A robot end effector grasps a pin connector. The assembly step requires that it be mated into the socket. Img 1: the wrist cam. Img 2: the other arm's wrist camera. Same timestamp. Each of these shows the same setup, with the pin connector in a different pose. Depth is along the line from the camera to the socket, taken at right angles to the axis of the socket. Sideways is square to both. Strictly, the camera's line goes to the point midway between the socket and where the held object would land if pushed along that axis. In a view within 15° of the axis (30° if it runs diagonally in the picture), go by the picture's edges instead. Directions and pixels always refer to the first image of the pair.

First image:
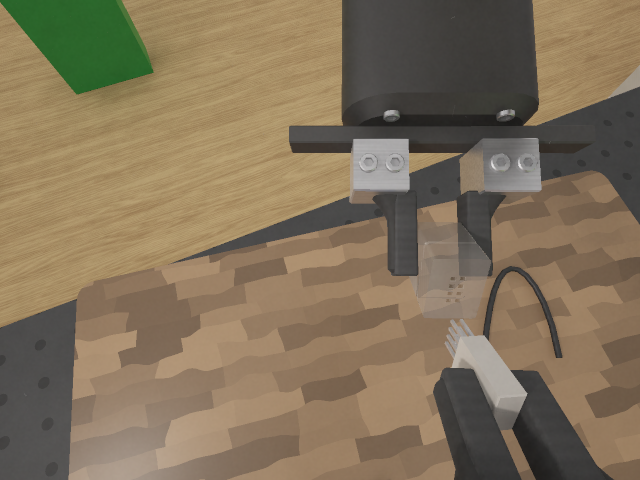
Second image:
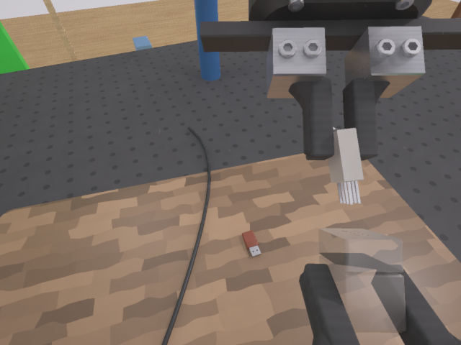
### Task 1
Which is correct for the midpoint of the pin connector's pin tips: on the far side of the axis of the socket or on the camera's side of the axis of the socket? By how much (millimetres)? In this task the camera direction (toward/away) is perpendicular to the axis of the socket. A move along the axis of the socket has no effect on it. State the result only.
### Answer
Far side, 5.1 mm

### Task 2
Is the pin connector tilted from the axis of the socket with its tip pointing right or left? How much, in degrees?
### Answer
Left, 7°

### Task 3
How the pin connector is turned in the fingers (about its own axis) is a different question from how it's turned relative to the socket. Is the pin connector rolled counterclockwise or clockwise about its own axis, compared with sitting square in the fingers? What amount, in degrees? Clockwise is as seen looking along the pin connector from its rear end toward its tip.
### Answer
0°
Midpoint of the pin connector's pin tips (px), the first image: [453, 331]

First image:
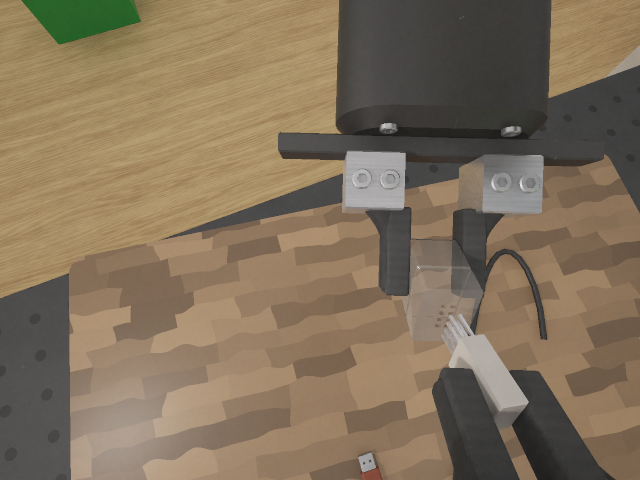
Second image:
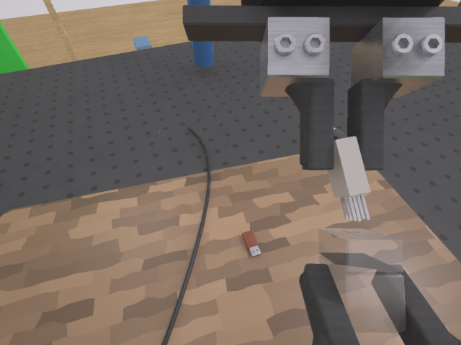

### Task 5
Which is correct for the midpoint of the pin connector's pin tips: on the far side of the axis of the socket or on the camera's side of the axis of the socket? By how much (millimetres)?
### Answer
Camera's side, 1.4 mm

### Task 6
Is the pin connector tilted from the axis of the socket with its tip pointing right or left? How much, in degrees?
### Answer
Left, 9°

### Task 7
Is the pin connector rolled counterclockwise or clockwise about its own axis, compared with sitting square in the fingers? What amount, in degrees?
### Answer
0°
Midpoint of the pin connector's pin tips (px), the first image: [451, 325]
